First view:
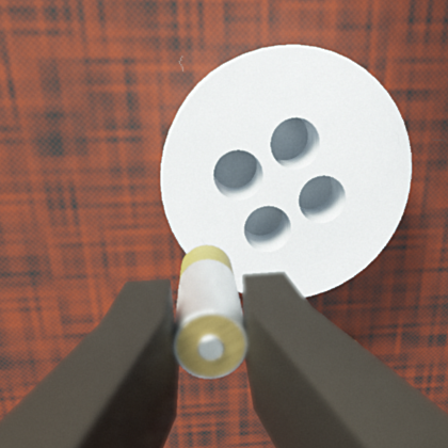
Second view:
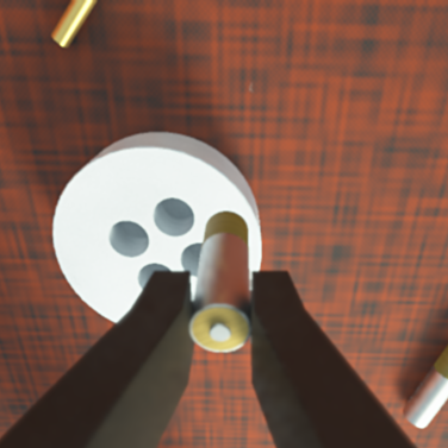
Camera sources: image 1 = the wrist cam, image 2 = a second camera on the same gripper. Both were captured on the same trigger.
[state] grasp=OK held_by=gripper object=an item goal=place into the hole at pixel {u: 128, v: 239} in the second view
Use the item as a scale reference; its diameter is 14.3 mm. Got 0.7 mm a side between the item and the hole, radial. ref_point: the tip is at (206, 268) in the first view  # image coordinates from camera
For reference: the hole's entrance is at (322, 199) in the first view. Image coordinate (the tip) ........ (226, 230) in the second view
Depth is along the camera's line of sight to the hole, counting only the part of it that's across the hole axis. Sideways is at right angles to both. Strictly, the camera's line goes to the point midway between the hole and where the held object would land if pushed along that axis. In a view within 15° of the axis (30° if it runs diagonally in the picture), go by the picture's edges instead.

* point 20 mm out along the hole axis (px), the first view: (338, 215)
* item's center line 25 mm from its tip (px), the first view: (208, 299)
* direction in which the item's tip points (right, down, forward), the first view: [-0.11, -0.31, 0.95]
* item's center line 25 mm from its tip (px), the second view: (224, 271)
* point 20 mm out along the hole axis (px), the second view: (115, 263)
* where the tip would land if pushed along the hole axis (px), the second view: (228, 207)
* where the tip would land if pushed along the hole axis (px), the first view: (205, 245)
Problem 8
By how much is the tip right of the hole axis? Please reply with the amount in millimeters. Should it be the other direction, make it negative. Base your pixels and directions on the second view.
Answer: 31
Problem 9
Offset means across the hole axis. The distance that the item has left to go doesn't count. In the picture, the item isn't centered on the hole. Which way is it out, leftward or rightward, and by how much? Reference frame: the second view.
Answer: Rightward, 31 mm
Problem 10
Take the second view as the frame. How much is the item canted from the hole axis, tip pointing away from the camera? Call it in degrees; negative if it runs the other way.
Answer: -3
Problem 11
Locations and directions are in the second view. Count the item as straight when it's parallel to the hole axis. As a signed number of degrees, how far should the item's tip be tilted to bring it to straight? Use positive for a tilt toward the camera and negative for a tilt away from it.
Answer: -3°
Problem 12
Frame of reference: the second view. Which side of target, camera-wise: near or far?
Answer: Near.
